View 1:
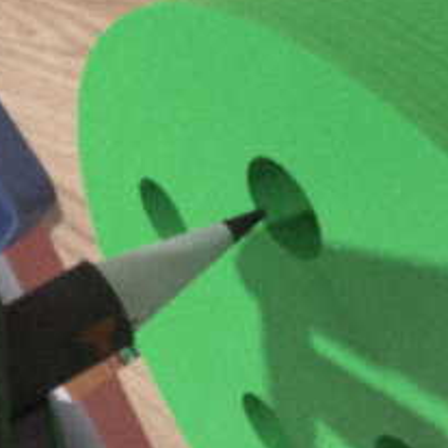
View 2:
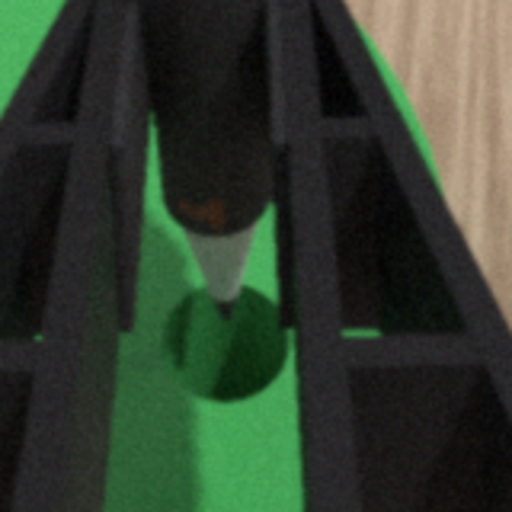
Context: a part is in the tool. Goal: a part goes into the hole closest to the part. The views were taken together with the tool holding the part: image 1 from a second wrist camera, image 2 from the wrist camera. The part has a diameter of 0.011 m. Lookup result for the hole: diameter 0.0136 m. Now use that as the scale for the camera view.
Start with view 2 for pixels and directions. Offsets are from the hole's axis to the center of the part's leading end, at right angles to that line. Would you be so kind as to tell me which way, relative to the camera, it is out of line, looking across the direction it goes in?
Away from the camera
